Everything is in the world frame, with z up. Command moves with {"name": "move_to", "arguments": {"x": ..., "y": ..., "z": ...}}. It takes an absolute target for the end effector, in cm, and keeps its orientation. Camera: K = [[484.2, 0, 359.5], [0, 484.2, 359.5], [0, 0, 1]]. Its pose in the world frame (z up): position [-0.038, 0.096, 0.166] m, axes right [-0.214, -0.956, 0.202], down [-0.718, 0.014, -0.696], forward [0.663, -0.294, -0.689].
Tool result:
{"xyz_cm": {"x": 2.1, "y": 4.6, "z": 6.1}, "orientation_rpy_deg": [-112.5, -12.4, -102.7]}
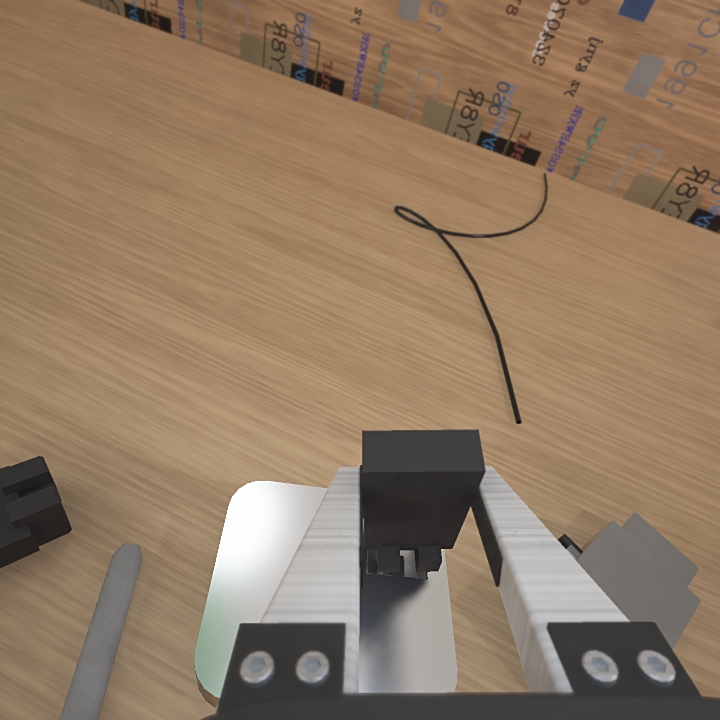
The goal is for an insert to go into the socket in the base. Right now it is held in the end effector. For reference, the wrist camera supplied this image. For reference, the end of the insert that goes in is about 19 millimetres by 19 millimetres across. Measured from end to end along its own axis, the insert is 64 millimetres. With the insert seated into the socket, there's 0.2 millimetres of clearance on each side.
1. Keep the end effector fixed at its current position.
{"name": "move_to", "arguments": {"x": 2.1, "y": 4.6, "z": 6.1}}
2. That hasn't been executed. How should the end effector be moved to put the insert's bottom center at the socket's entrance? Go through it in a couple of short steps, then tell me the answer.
Now at {"x": 2.1, "y": 4.6, "z": 6.1}
Move by {"x": 0.1, "y": 0.2, "z": -0.3}
x: 2.1 + 0.1 = 2.2
y: 4.6 + 0.2 = 4.8
z: 6.1 - 0.3 = 5.8
Final answer: {"name": "move_to", "arguments": {"x": 2.2, "y": 4.8, "z": 5.8}}
